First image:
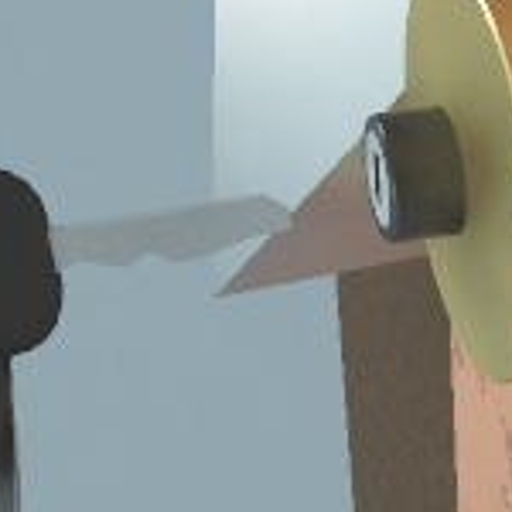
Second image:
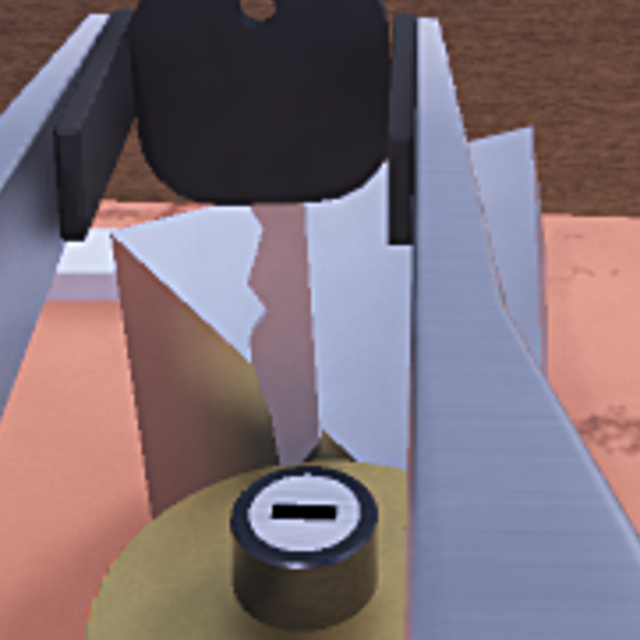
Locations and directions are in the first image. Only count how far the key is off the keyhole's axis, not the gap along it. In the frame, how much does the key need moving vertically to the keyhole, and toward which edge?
3.6 mm, toward the top edge
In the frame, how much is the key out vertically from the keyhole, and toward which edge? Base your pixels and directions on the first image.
3.6 mm, toward the bottom edge
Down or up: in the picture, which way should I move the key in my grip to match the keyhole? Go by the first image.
up
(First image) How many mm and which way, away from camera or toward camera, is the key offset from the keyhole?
6.4 mm toward the camera.
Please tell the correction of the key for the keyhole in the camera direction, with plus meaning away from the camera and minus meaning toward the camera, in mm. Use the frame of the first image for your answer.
+6.4 mm
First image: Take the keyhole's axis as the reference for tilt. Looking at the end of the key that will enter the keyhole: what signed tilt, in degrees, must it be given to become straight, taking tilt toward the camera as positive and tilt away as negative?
-5°
